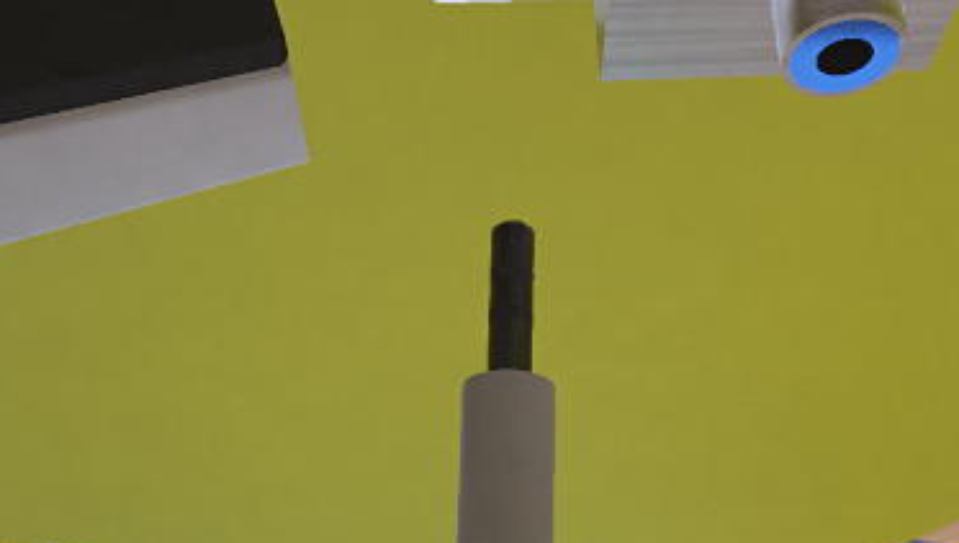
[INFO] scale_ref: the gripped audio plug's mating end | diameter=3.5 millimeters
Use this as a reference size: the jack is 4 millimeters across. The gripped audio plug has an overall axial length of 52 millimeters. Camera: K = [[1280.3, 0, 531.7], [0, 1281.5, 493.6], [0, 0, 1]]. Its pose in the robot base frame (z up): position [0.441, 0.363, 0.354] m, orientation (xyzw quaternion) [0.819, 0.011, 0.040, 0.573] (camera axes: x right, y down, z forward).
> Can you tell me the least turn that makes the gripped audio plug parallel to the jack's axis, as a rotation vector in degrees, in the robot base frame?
[-2, 4, 0]
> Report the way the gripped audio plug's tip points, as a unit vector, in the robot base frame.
[0.07, 0.04, -1.00]
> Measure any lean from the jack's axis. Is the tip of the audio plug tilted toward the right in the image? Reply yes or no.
yes
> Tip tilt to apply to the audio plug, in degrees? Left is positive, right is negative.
+4°
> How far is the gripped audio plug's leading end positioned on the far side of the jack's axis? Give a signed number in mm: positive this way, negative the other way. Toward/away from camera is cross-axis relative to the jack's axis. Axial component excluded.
13
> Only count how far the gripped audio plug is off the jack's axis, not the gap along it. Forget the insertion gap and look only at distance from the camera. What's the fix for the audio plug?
Move it toward the camera.
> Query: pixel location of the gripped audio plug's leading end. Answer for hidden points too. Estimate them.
(513, 227)
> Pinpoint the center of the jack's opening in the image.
(844, 56)
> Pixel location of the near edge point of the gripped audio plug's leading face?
(510, 219)
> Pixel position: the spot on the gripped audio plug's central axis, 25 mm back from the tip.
(505, 525)
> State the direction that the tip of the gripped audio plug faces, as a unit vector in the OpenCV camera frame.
[0.02, -0.95, 0.31]
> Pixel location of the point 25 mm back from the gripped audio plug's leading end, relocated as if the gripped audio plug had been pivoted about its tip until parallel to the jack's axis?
(529, 521)
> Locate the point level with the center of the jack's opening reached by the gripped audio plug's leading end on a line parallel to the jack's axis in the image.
(511, 204)
